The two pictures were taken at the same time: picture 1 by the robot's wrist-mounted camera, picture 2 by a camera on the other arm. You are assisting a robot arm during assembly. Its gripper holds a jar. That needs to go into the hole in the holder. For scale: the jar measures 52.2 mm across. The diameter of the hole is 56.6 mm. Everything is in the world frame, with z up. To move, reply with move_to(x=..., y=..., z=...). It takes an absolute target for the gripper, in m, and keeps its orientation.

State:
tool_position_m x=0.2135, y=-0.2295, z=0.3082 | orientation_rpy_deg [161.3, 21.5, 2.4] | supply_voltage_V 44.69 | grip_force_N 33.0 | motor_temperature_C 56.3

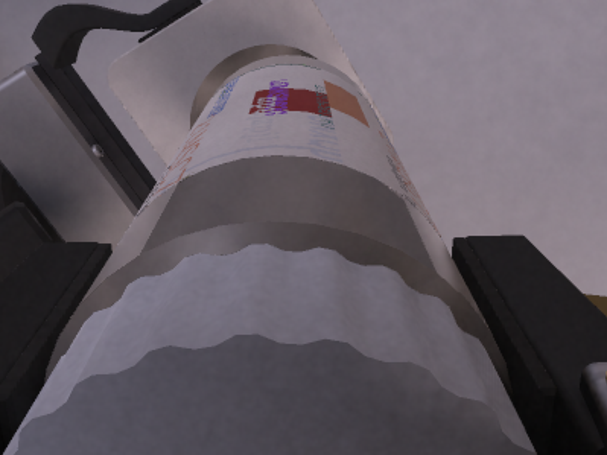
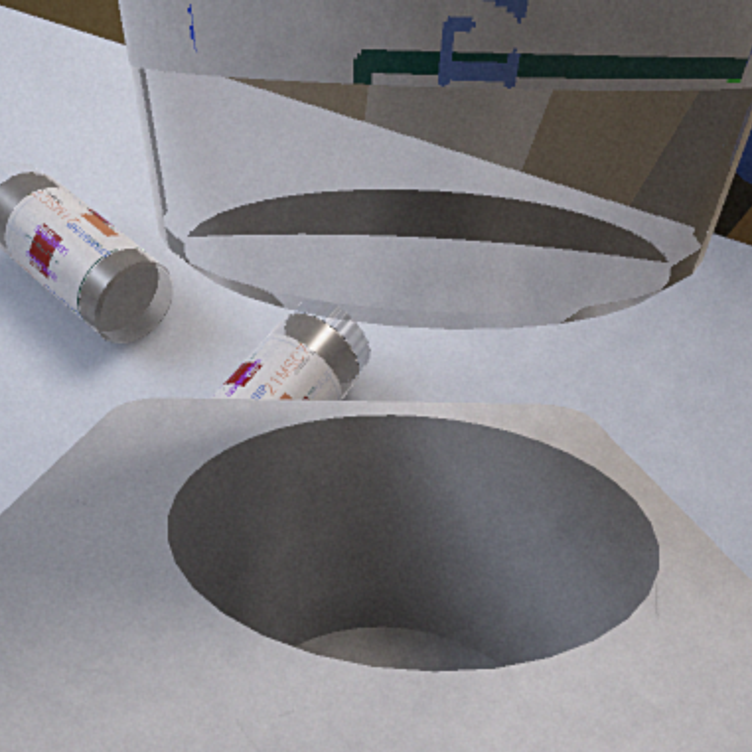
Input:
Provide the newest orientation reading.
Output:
[161.3, 21.5, 2.4]
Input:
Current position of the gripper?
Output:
x=0.2135, y=-0.2295, z=0.3082
